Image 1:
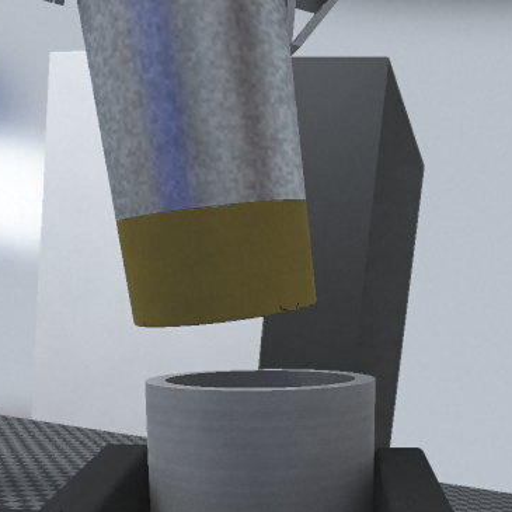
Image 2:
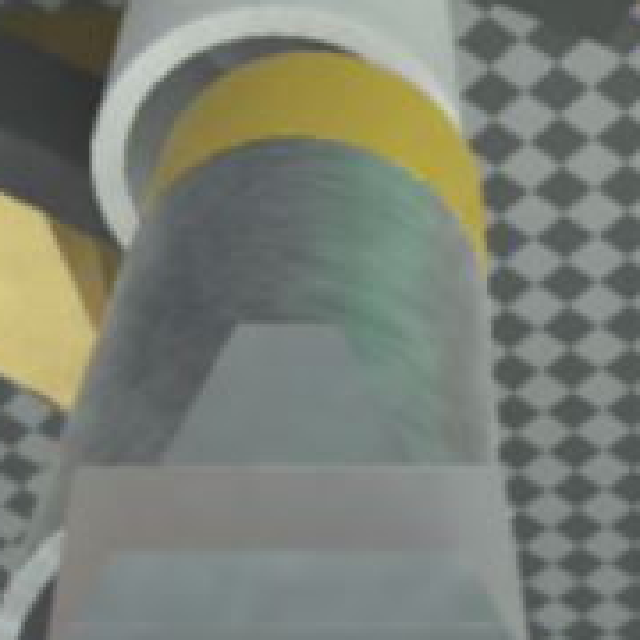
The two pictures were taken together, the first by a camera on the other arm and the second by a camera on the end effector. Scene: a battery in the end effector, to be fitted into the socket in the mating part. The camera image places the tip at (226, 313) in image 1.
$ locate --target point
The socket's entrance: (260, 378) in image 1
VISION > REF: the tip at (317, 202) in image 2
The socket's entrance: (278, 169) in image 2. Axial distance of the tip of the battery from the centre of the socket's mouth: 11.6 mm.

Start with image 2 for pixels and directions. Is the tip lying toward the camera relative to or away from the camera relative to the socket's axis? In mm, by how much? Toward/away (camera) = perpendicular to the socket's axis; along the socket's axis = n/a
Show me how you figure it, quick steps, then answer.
Image 2: tip at (317, 202), socket at (278, 169)
Image 1: tip at (226, 313), socket at (260, 378)
Let g be the gap along the axis, d the offset away from image 2's camera, and s the offset to the right in image 2
s ≈ 4.3 mm
In image 2 it looks 2.8 mm out along the axis: 0.6 g + 0.8 d - 0.02 s = 2.8
In image 1 it looks 11.8 mm out along the axis: 1.0 g + 0.03 d + 0.09 s = 11.8
Solving: g = 11.6 mm, d = -5.1 mm
Answer: Toward, 5.1 mm
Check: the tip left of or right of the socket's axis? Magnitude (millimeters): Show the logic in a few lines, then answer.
Tip at (317, 202), socket at (278, 169)
Gap along the axis ≈ 11.6 mm
Pushed straight in, it lands at (319, 132)
Its miss has a component of 39.3 px right
Scale that way ≈ 9.17 px/mm
Offset = 39.3 / 9.17 = 4.3 mm
Answer: Right, 4.3 mm
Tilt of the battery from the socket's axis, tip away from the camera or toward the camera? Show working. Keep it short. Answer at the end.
Tip at (317, 202)
10 mm back along its center line: (310, 257)
If it were straight, that would be at (316, 270)
The difference has a component of 12.0 px toward the camera
At about 8.65 px/mm, that's 12.0 / 8.65 = 1.4 mm
Its rear end leans asin(1.4 / 10) = 8° that way, so its tip points away from the camera
Answer: Away
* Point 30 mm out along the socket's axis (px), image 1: (258, 206)
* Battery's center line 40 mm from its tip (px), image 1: (192, 71)
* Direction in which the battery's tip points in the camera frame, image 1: [0.11, 0.96, 0.27]
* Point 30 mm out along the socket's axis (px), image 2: (264, 376)
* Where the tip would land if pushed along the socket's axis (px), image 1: (227, 377)
